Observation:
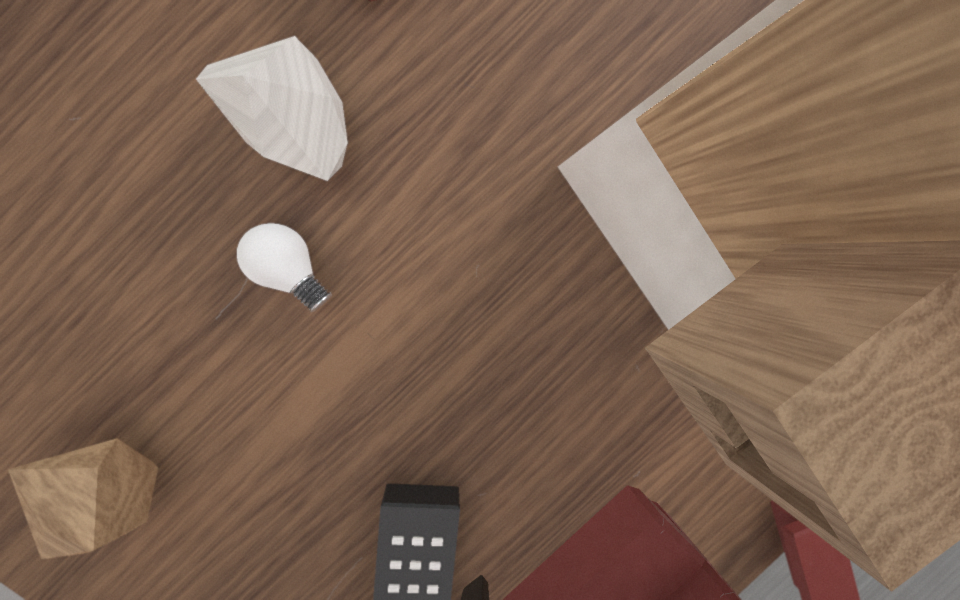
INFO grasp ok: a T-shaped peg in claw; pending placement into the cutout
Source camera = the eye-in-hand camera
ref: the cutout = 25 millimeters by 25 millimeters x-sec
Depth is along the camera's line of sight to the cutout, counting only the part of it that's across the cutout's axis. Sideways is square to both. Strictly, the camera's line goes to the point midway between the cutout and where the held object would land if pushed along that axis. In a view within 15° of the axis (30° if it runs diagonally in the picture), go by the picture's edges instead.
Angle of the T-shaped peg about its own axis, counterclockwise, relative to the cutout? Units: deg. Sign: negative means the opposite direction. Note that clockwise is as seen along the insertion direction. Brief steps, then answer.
Across its tip, its midline runs from (644,489) to (727,588)
Matched to the cutout, that would run from (649,495) to (720,581)
So it's rolled about 11° clockwise
=> -11
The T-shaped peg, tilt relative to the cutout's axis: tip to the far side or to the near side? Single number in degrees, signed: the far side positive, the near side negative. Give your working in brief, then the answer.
If it were straight, the T-shaped peg would be seen about 88° from end-on
It's seen about 93° from end-on
Its back end leans 93 - 88 = 5° to the far side, so its tip points to the near side
=> -5
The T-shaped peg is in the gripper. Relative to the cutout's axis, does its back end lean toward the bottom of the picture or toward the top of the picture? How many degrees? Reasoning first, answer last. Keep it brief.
Tip at (679,531)
10 mm back along its center line: (639,569)
If it were straight, that would be at (635,565)
The difference has a component of 5.2 px toward the bottom of the picture
At about 6.95 px/mm, that's 5.2 / 6.95 = 0.7 mm
Its back end leans asin(0.7 / 10) = 4° that way, so its tip points toward the top of the picture
=> 4 degrees down
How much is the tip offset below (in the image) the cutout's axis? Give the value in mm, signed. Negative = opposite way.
+4.6
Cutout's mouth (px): (743,445)
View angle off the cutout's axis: 76 degrees
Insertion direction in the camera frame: [0.80, -0.60, 0.00]
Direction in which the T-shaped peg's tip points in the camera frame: [0.73, -0.68, -0.02]
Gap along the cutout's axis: 18.8 mm
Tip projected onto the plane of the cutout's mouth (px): (763,468)
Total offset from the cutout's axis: 5.0 mm
